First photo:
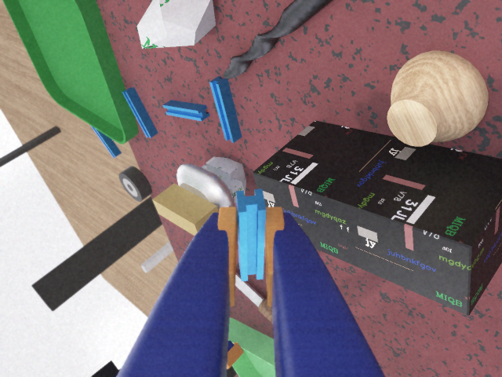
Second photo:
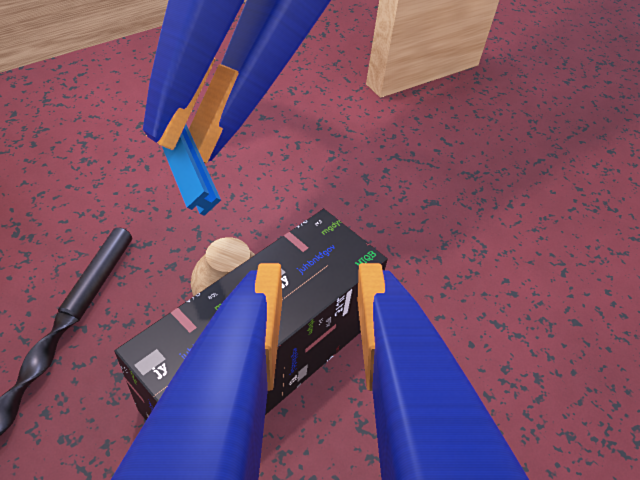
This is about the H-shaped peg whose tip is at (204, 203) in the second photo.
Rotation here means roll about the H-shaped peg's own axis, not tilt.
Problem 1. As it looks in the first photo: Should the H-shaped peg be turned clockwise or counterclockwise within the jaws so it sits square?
clockwise
